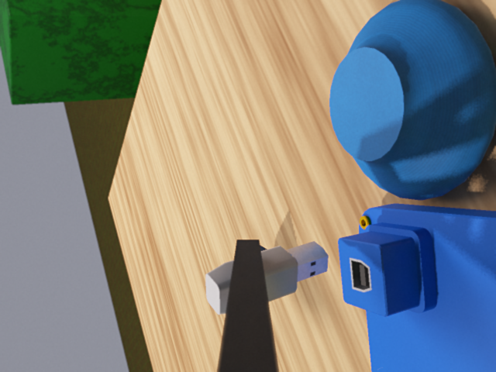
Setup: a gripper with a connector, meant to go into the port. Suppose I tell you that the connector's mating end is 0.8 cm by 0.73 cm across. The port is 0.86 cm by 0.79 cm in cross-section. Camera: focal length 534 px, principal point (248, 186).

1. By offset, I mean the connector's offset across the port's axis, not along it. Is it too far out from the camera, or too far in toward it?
Too far out from the camera, 2.7 mm.
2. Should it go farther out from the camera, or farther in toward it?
Farther in toward the camera, 2.7 mm.
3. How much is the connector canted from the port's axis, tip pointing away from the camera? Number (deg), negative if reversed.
-1
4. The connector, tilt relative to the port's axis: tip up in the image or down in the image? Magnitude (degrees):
Up, 4 deg
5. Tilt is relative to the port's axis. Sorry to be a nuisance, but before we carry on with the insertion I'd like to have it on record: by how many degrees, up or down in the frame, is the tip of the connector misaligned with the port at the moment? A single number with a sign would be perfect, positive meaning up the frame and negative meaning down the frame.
+4°
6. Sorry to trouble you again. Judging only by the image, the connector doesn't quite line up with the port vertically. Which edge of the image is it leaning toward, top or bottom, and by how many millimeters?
Top, 8.2 mm
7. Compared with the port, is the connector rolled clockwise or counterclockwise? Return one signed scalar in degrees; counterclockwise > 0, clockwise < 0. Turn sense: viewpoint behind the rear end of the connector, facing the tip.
-21
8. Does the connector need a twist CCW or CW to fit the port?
It needs a 21° twist CCW.
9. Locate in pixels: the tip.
(321, 257)
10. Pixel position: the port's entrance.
(360, 275)
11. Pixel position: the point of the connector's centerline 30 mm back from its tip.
(234, 286)
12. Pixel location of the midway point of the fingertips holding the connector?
(248, 274)
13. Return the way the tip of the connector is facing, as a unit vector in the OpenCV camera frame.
[0.87, -0.21, 0.45]
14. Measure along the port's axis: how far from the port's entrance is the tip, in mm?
10.3 mm
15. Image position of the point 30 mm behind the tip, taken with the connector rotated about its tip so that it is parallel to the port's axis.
(232, 278)
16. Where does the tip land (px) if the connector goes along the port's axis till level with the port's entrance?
(348, 251)
